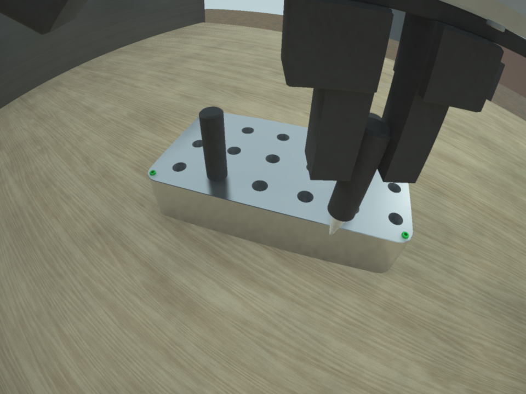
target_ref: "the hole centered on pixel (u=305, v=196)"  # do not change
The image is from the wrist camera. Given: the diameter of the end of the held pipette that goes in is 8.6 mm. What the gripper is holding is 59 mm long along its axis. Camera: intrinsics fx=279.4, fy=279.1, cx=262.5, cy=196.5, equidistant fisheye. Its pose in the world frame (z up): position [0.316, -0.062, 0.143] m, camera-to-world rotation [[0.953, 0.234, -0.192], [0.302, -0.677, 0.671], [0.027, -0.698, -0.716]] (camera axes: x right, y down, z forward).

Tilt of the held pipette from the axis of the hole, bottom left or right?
Left

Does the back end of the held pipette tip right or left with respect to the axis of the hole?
Right

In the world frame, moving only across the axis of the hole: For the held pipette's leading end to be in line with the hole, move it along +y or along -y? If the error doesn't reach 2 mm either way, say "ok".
+y

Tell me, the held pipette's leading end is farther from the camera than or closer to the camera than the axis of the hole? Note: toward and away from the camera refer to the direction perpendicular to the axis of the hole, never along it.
Closer

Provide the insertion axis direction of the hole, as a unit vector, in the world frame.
[0.00, 0.00, -1.00]

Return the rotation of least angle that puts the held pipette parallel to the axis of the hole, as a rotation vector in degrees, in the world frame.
[1, -4, 0]

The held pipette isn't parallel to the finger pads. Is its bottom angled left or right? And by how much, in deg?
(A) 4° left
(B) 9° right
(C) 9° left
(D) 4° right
A

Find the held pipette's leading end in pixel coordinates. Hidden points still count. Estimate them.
(330, 233)

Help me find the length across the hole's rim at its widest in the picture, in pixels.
17

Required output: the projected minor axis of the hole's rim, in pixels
12

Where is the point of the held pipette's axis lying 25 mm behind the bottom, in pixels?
(347, 196)

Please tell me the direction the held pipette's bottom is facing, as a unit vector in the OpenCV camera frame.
[-0.10, 0.70, 0.71]

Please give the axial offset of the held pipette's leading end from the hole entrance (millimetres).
8

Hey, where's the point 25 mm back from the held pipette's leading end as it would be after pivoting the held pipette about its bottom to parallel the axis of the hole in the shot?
(343, 196)

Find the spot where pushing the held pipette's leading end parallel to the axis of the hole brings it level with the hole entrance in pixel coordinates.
(327, 242)
